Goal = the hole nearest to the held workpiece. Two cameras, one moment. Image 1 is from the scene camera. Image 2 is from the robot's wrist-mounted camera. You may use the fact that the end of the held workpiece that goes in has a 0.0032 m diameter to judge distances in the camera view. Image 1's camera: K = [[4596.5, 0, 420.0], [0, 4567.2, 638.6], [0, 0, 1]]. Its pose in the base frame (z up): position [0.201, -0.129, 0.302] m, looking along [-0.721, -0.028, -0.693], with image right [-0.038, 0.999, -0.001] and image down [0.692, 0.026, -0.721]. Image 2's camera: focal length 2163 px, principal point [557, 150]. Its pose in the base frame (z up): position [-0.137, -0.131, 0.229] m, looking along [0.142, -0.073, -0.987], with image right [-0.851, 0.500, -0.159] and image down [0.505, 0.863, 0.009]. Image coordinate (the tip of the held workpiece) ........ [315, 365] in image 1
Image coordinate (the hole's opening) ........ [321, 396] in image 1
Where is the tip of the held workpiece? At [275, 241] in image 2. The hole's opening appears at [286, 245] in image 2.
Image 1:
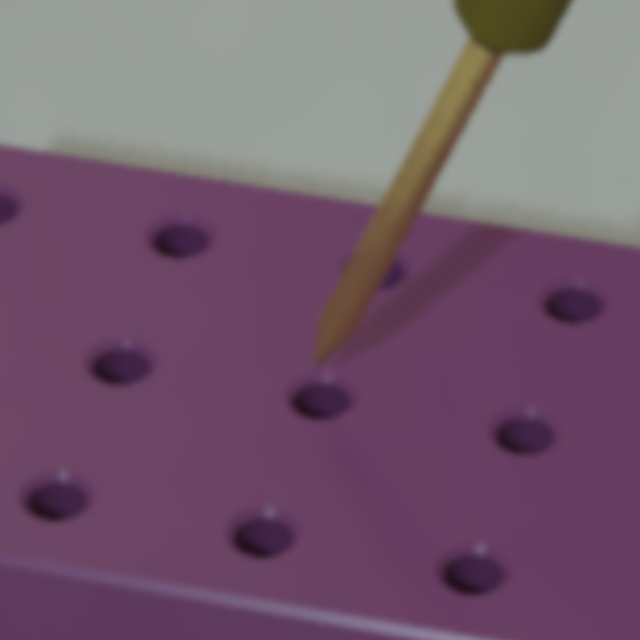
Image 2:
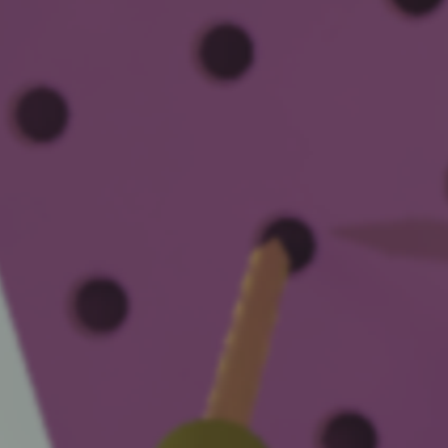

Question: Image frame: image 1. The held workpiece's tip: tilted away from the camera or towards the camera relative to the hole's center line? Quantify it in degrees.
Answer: away, 3.3°
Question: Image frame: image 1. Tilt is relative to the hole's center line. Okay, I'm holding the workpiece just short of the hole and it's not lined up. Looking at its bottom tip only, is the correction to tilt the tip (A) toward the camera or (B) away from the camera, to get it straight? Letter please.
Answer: A
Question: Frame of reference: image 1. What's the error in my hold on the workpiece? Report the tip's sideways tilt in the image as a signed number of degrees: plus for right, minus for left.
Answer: -22.1°
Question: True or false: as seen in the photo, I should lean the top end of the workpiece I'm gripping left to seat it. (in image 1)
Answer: True
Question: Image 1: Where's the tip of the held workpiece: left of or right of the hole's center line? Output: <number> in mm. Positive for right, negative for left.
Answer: -0.4
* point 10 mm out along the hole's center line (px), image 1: [319, 303]
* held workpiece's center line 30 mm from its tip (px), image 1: [454, 106]
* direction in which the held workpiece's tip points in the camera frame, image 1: [-0.38, 0.64, 0.67]
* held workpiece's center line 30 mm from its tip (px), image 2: [231, 406]
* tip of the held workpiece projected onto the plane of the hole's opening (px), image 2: [286, 239]
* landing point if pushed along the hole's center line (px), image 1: [316, 393]
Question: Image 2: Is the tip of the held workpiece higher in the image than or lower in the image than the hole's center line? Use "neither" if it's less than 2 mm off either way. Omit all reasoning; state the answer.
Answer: neither
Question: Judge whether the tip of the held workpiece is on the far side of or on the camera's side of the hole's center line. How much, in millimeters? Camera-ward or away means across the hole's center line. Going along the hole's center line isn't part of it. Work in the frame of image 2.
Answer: camera's side, 0.1 mm
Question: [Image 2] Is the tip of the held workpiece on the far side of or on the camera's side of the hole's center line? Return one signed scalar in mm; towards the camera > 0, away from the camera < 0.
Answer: 0.1
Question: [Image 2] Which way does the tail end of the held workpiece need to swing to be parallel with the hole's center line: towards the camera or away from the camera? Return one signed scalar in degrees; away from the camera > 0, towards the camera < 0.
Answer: 6.4
